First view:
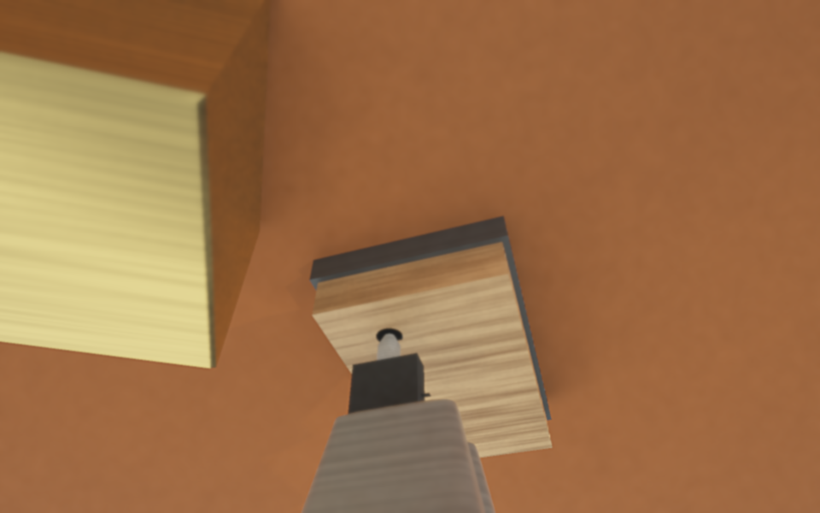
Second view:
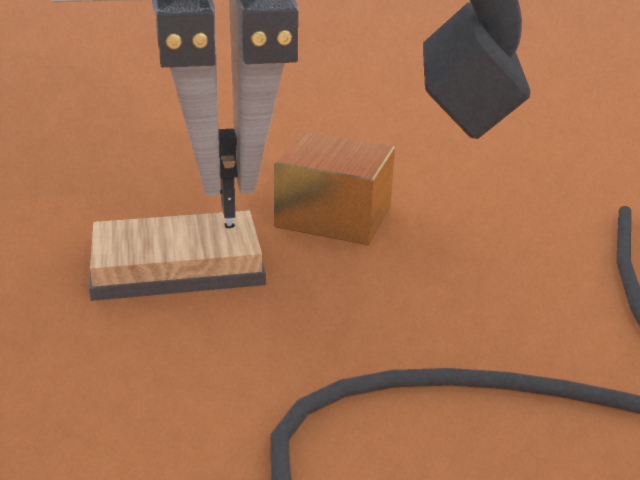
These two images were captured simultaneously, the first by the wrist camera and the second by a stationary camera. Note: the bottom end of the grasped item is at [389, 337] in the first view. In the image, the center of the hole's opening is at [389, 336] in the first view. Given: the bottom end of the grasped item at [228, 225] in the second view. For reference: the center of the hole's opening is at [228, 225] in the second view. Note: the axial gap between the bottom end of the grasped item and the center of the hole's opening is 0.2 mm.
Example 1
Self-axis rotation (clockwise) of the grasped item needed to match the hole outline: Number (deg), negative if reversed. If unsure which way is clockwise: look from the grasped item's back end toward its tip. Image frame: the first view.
0
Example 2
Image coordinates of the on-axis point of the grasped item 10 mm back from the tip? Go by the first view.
[387, 385]
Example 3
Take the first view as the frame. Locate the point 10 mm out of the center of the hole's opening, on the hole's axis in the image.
[387, 385]
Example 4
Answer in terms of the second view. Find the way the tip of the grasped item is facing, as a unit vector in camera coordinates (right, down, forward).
[-0.02, 0.87, 0.50]
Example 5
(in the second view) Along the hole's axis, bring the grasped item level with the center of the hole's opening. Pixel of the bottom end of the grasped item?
[228, 225]
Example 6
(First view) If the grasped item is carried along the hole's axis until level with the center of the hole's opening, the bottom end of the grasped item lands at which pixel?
[389, 336]
